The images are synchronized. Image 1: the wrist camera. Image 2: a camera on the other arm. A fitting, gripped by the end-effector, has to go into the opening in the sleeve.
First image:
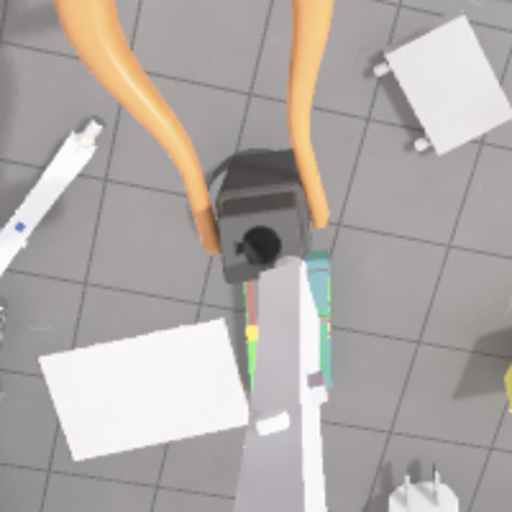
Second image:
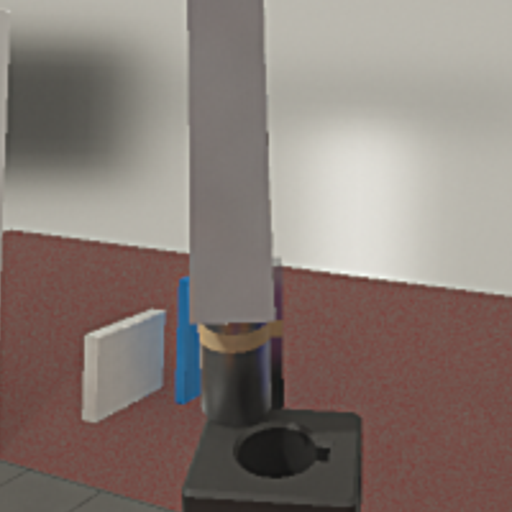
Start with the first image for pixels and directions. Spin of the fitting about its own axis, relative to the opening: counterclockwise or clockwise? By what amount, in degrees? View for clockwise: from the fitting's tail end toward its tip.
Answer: counterclockwise, 9°

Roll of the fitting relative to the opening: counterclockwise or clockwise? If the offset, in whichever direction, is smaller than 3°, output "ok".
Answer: counterclockwise

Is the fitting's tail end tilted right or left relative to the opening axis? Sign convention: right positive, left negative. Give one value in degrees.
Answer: 0

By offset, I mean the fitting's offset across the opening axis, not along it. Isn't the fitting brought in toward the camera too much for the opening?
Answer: No
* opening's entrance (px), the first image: (260, 246)
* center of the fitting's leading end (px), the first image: (289, 273)
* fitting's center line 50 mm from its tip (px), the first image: (286, 418)
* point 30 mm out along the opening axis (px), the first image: (251, 312)
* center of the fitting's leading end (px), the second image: (237, 405)
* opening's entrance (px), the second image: (277, 448)
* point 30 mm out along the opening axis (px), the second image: (273, 113)
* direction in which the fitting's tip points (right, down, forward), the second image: [0.00, 0.98, 0.19]
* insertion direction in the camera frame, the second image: [0.00, 0.98, 0.19]
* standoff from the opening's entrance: 0.2 mm
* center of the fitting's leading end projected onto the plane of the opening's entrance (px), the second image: (237, 407)
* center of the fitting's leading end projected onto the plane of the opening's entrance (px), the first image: (289, 273)

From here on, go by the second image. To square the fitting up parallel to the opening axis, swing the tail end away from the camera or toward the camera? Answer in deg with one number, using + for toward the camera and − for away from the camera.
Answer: 0
